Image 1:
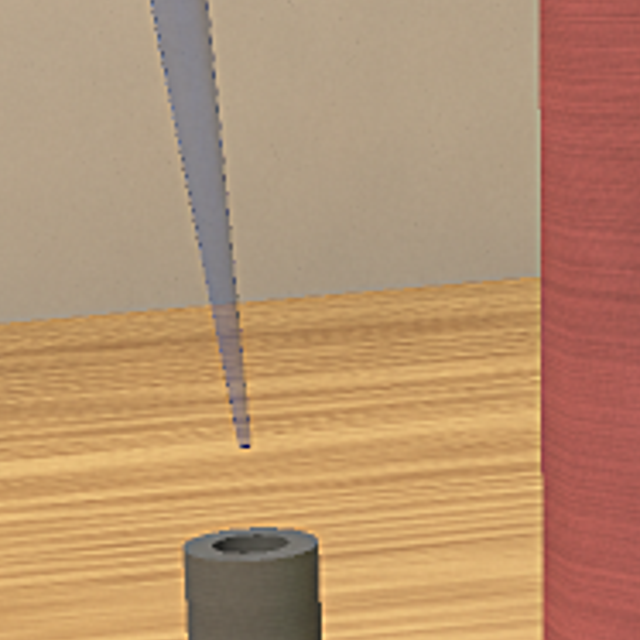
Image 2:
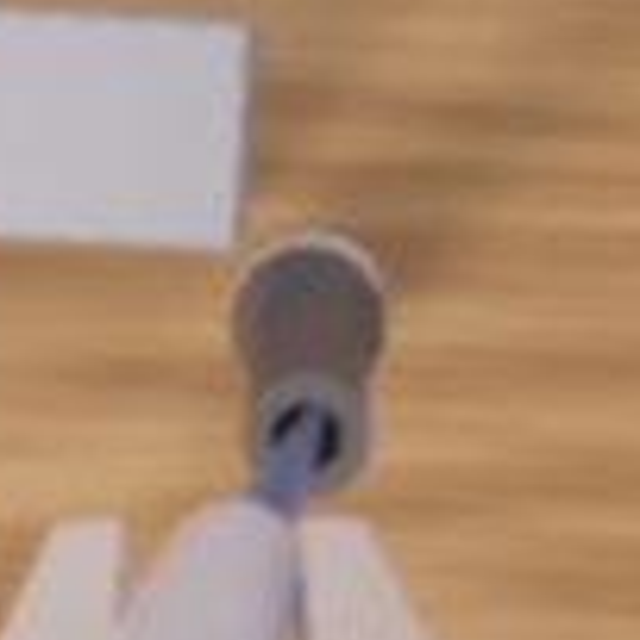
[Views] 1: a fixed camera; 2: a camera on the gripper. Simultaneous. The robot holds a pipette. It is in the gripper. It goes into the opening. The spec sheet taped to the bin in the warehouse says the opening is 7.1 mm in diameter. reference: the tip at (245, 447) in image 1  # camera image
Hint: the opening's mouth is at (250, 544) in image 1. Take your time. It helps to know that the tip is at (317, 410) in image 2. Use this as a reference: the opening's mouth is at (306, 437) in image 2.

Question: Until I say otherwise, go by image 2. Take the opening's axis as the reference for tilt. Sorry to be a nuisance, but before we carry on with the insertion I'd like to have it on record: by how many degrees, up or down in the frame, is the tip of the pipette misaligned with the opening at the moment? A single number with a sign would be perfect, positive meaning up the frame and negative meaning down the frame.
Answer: -2°

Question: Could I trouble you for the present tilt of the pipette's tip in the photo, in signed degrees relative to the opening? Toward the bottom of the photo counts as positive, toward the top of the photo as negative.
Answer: +2°

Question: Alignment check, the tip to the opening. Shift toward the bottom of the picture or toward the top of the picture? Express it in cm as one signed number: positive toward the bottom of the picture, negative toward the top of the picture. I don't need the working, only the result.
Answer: 0.45

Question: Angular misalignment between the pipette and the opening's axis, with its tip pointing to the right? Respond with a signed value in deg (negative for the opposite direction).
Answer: 6

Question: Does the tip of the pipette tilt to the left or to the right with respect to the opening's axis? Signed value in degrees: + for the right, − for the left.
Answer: 6

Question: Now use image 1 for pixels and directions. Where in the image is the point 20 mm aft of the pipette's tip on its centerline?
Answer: (213, 233)

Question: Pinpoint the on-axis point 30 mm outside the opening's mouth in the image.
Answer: (236, 216)

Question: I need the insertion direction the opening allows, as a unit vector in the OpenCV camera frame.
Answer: [0.06, 0.94, 0.32]

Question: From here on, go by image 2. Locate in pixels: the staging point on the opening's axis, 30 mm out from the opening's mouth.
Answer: (304, 523)

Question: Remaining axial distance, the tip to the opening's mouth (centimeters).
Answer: 0.82 cm

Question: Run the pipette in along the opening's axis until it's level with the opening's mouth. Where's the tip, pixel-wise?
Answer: (317, 391)

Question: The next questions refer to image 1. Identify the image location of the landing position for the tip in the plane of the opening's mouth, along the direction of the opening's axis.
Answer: (249, 532)

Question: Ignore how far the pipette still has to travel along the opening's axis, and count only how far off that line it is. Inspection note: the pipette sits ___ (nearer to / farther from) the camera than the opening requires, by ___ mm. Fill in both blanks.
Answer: Farther from, 4.7 mm

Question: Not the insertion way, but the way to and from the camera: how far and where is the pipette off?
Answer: 4.7 mm too far from the camera

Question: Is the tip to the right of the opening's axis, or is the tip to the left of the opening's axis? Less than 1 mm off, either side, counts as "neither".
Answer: neither
